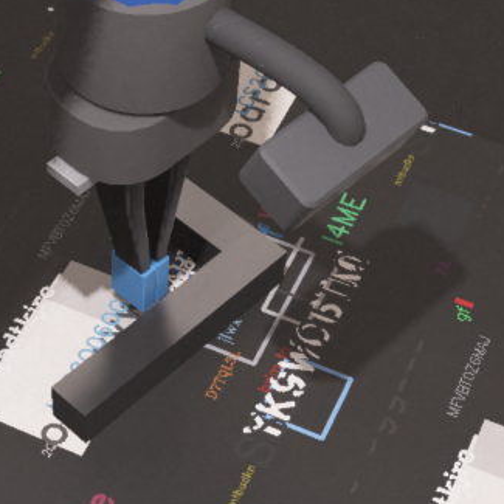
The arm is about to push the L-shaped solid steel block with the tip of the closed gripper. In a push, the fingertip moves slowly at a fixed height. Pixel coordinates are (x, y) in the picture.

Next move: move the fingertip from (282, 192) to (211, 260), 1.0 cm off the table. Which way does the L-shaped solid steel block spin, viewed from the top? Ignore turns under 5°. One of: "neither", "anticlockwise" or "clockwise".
neither
